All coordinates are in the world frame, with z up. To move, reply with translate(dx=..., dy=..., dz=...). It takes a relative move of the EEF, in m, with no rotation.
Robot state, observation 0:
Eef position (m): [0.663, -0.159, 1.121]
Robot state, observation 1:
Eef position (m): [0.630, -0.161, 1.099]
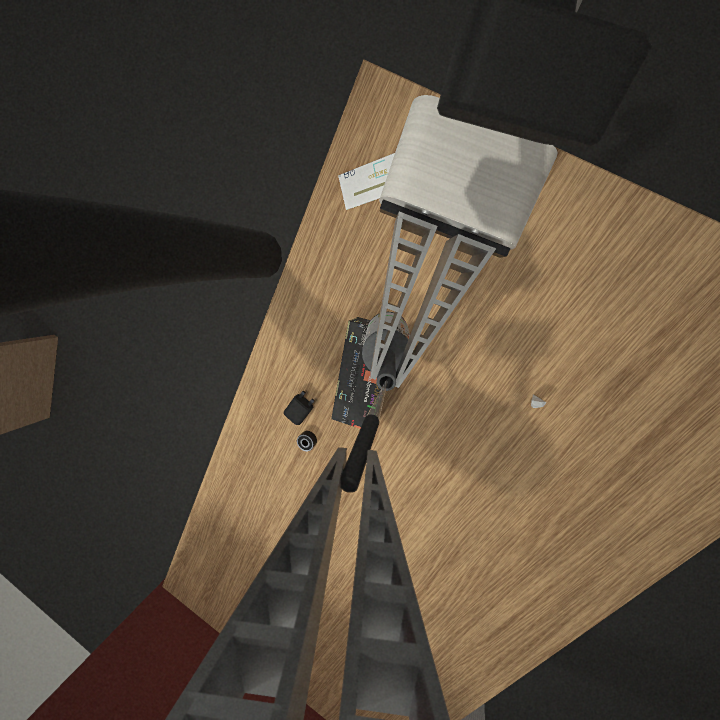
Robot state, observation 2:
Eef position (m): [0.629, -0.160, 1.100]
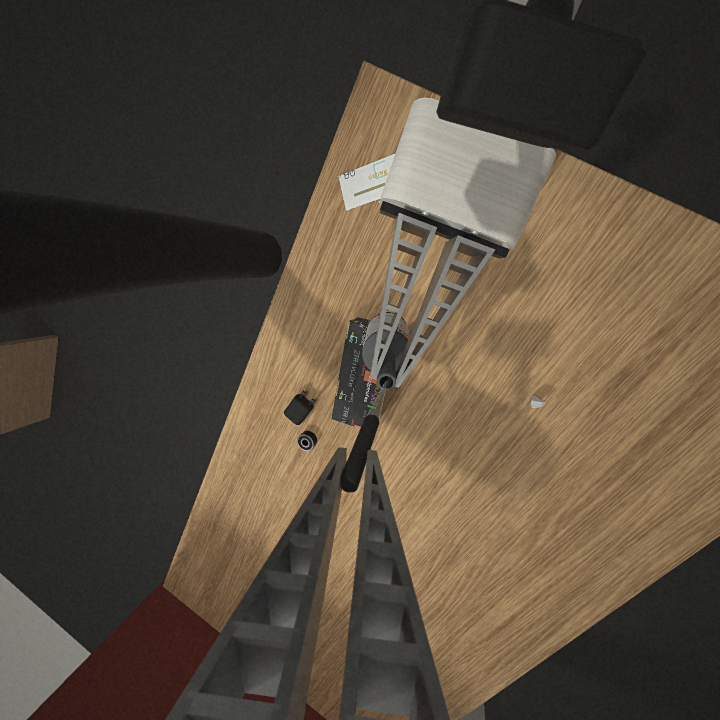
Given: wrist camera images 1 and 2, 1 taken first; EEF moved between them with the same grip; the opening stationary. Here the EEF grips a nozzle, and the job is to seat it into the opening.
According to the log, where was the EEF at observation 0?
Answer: [0.663, -0.159, 1.121]
